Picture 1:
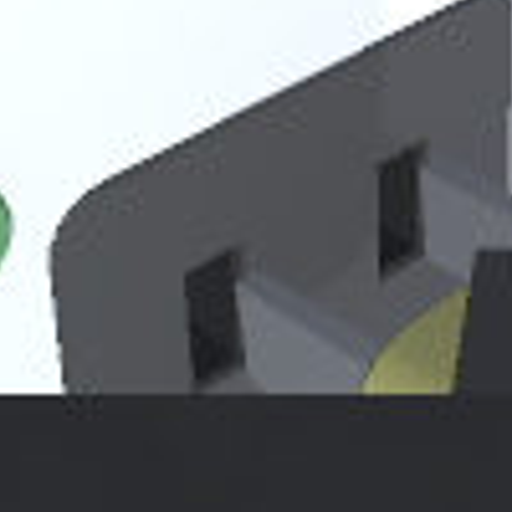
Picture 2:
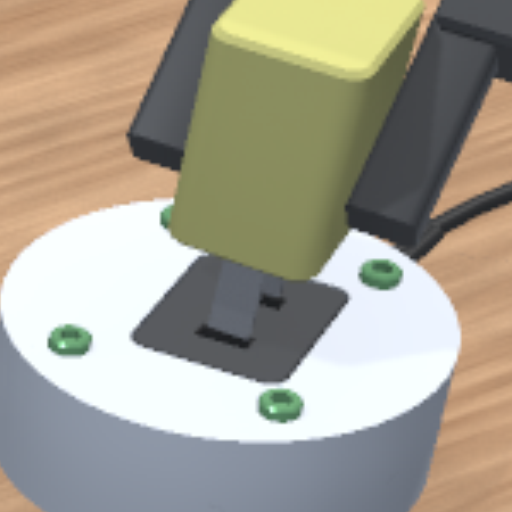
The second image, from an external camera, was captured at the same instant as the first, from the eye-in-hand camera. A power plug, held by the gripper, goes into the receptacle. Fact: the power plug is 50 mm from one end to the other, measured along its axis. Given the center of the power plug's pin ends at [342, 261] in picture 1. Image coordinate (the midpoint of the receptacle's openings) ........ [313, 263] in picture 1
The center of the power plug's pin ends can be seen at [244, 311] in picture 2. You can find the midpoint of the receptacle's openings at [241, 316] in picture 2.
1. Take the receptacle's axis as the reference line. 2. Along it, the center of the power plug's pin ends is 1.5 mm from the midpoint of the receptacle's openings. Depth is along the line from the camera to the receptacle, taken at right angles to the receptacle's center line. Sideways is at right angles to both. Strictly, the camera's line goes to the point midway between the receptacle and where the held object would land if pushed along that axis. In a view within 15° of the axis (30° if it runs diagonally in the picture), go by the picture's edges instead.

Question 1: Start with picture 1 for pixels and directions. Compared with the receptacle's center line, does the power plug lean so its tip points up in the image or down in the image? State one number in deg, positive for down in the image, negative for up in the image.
4.0
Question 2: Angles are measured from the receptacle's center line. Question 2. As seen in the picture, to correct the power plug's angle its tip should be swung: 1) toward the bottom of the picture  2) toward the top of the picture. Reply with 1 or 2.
2
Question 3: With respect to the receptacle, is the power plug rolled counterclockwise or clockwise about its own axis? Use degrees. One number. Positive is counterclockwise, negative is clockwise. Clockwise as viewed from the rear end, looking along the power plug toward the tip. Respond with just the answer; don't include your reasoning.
1.2
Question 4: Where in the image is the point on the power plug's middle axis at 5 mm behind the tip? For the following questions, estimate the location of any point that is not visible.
[406, 299]
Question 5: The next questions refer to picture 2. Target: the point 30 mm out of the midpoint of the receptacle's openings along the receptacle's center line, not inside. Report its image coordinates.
[272, 136]
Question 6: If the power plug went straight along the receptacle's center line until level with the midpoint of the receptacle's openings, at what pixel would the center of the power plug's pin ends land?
[243, 319]
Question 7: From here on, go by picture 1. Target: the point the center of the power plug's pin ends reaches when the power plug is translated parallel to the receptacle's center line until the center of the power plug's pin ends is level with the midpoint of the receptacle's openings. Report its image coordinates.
[324, 248]
